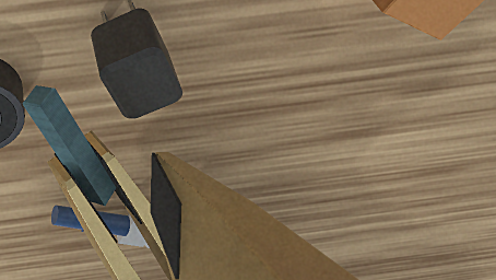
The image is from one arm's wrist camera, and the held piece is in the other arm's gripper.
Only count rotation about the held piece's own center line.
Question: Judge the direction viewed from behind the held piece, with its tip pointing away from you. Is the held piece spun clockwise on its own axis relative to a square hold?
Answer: Yes

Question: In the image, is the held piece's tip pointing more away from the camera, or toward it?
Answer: Toward
